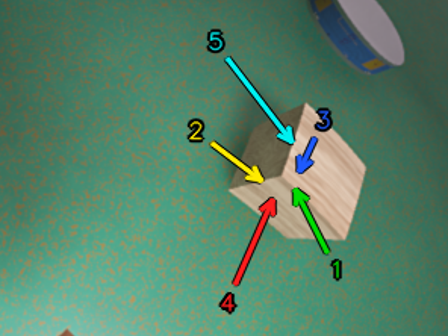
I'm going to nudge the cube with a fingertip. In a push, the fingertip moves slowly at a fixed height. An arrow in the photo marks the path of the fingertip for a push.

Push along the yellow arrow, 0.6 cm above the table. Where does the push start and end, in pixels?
From (212, 143) to (260, 180)

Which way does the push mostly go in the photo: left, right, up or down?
right

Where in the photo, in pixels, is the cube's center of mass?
(298, 176)

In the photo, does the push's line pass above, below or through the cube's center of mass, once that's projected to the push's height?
Below it

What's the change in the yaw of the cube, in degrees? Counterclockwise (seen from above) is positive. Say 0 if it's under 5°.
27
